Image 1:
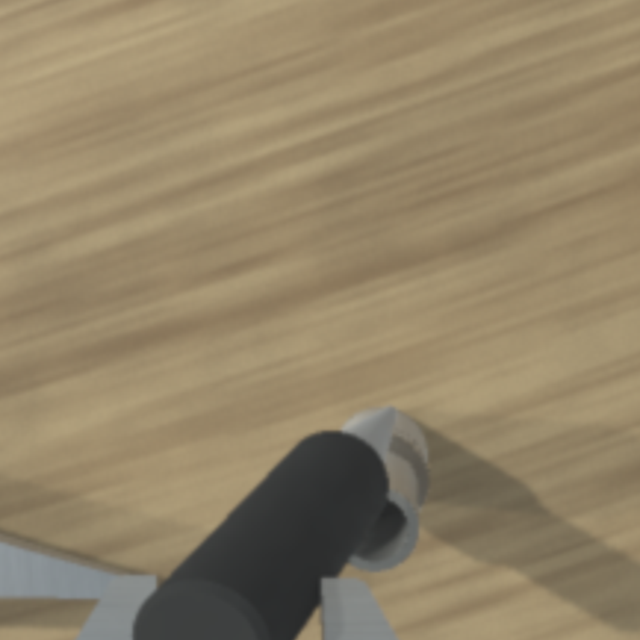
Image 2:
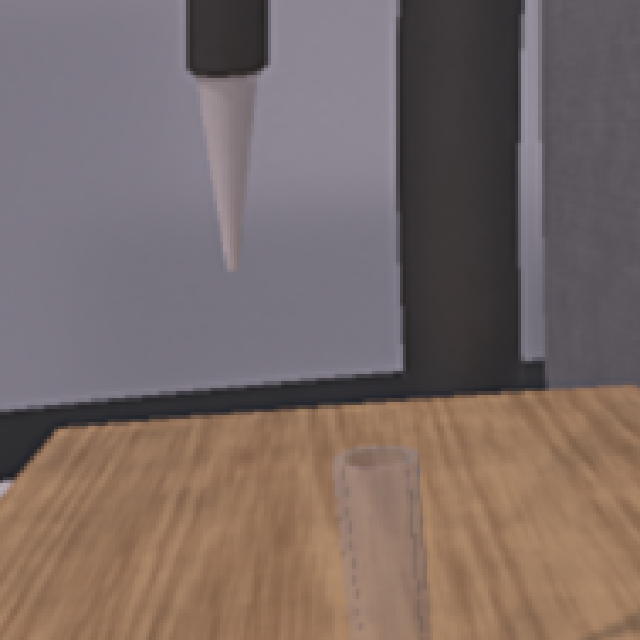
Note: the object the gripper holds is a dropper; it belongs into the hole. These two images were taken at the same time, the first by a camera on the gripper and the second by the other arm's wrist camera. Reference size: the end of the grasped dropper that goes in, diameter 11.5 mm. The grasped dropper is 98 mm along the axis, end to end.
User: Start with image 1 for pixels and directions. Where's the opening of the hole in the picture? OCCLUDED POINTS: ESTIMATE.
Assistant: [374, 529]
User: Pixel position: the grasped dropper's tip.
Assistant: [390, 413]
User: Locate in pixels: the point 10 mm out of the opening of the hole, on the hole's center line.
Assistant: [373, 541]
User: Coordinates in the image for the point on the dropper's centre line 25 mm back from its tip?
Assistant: [356, 456]
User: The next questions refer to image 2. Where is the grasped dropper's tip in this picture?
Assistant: [233, 269]
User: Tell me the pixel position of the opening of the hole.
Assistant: [375, 457]
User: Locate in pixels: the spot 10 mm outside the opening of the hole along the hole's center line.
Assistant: [371, 405]
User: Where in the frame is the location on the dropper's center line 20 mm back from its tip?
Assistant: [229, 165]
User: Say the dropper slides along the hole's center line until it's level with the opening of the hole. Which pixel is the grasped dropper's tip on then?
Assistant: [249, 451]
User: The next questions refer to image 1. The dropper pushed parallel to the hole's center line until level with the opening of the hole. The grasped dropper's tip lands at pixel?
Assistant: [391, 383]
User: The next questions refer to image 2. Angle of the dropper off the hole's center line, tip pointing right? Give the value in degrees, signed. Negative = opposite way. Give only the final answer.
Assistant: -2
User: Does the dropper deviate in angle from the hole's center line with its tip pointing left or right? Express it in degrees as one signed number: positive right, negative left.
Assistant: -2
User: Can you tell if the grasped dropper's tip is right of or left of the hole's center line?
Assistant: left
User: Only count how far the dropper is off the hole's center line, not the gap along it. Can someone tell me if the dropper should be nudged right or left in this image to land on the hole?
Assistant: It should be nudged right.
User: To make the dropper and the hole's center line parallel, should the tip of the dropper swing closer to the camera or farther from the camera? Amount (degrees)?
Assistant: 12° closer
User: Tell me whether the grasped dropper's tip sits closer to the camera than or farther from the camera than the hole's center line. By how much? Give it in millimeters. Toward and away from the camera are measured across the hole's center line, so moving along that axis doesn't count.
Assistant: 12 mm farther
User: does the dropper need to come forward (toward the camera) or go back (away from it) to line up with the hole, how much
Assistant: forward, 12 mm
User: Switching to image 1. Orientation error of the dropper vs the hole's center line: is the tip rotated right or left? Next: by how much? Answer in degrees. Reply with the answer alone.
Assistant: 11° right
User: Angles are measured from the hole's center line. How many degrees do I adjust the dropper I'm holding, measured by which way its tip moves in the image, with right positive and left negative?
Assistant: -11°
